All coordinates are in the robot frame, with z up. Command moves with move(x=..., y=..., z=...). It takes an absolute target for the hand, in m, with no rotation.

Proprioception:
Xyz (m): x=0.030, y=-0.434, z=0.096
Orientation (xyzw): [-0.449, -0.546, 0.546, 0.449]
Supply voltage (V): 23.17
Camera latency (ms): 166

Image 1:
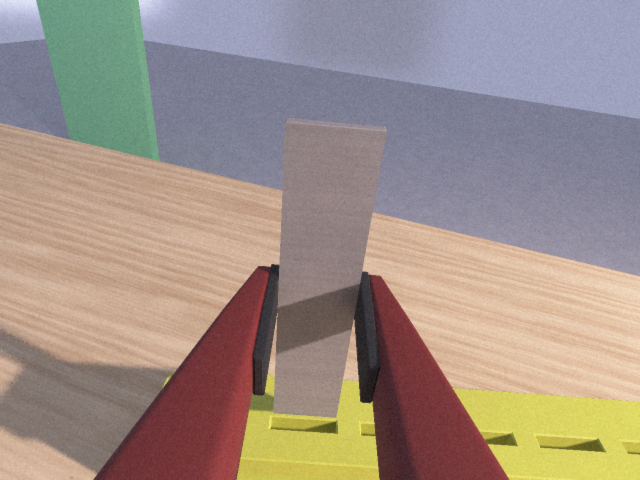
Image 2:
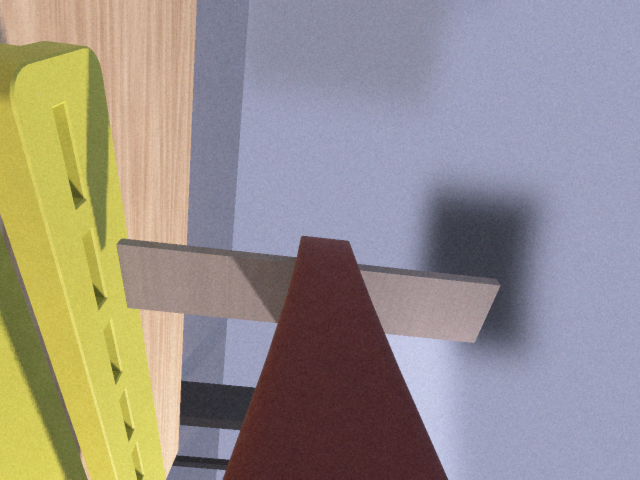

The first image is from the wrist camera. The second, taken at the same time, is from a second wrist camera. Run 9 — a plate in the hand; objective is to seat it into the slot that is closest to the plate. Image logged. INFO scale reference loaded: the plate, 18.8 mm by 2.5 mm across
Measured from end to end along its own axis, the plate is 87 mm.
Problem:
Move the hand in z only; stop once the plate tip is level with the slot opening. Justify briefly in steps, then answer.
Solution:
Now at x=0.030, y=-0.434, z=0.096
Move by x=0.000, y=0.000, z=-0.007
x: 0.030 + 0.000 = 0.030
y: -0.434 + 0.000 = -0.434
z: 0.096 - 0.007 = 0.089
So: move(x=0.030, y=-0.434, z=0.089)
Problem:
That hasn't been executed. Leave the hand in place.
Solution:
move(x=0.030, y=-0.434, z=0.096)
